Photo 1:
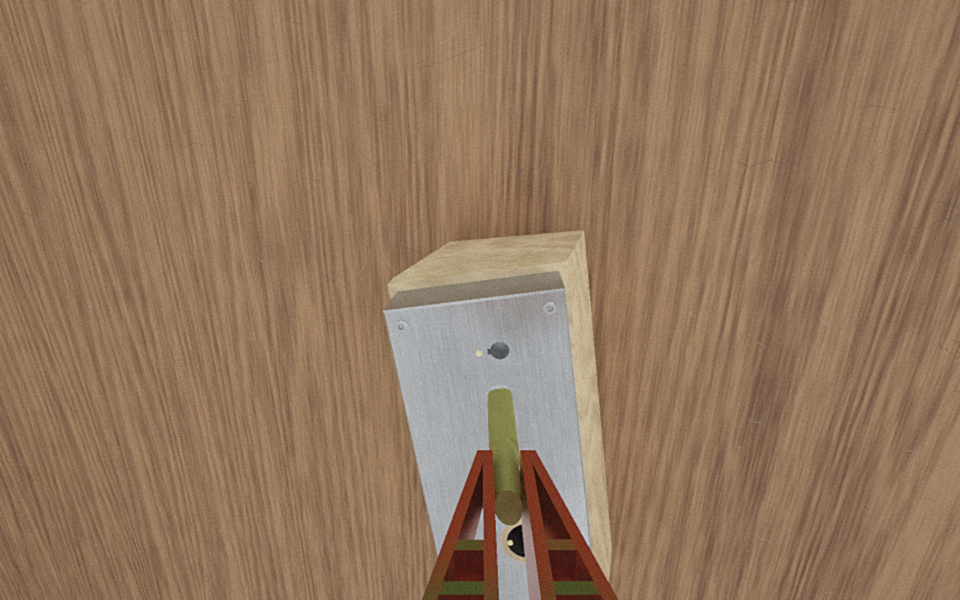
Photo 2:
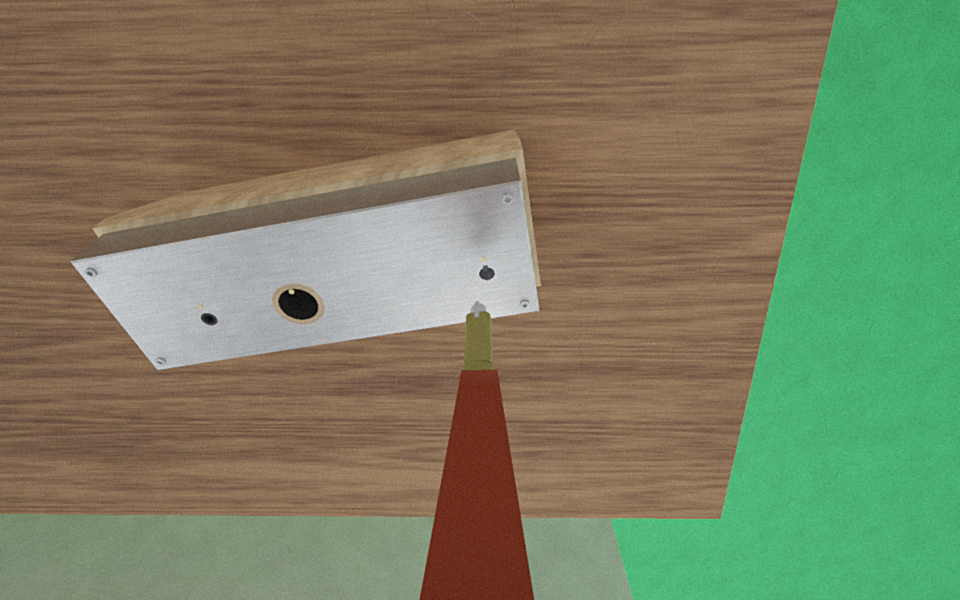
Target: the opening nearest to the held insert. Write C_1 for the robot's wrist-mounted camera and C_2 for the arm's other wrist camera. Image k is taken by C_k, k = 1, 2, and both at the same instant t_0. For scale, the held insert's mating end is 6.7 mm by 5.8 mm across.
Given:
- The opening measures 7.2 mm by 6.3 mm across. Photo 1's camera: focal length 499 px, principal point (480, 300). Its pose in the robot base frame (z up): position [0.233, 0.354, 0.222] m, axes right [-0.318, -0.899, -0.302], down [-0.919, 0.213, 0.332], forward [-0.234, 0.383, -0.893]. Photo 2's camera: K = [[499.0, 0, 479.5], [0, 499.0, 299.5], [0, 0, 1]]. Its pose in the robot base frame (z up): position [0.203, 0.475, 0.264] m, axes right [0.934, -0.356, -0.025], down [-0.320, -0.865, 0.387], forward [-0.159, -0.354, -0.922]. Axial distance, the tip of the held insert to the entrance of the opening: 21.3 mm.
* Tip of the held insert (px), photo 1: (500, 392)
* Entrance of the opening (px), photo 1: (499, 350)
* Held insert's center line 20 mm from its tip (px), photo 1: (503, 433)
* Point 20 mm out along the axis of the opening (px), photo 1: (498, 379)
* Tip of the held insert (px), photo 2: (478, 308)
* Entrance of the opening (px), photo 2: (486, 273)
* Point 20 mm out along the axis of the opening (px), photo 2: (488, 304)
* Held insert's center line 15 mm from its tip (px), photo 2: (478, 338)
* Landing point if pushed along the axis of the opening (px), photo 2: (477, 275)
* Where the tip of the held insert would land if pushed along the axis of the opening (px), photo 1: (501, 360)
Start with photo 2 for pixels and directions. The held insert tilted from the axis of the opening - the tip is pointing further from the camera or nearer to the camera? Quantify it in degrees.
Nearer, 3 degrees
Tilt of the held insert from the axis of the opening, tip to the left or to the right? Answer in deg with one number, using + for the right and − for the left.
1
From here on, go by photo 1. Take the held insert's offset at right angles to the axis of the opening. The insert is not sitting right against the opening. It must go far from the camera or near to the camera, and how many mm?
Near to the camera, by 4 mm.
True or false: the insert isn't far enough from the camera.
False
